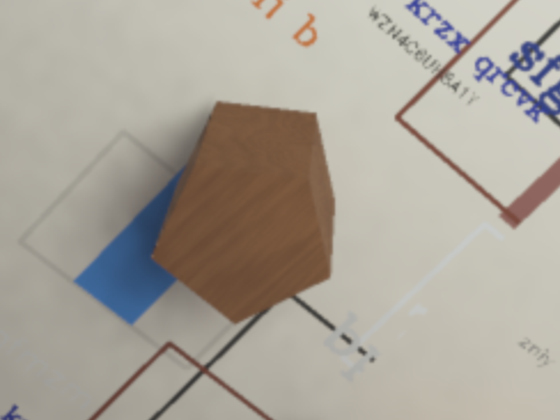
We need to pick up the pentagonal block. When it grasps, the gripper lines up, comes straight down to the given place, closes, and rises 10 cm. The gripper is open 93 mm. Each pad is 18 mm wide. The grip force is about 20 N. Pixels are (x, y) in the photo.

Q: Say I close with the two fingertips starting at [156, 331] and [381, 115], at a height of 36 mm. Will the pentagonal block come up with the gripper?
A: Yes
